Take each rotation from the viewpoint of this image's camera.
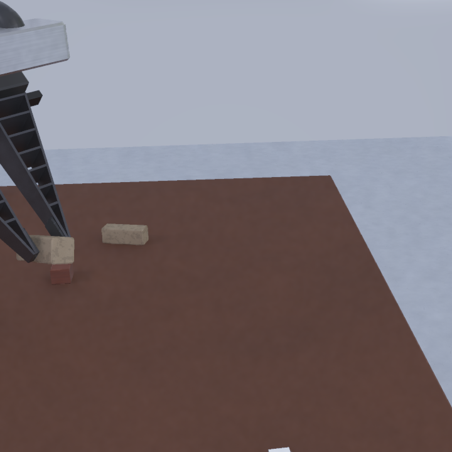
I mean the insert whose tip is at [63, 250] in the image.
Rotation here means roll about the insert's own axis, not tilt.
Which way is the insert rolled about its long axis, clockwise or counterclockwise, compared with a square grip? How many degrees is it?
clockwise, 20°
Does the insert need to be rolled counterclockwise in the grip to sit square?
yes
